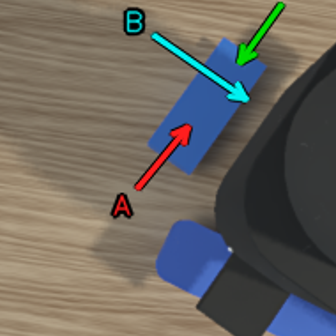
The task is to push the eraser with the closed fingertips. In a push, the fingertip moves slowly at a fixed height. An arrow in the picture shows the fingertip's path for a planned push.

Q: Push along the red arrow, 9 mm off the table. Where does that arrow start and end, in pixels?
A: From (138, 187) to (187, 127)

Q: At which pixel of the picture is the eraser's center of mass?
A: (206, 107)

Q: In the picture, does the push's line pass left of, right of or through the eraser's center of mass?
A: Through it

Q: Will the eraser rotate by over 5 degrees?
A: No
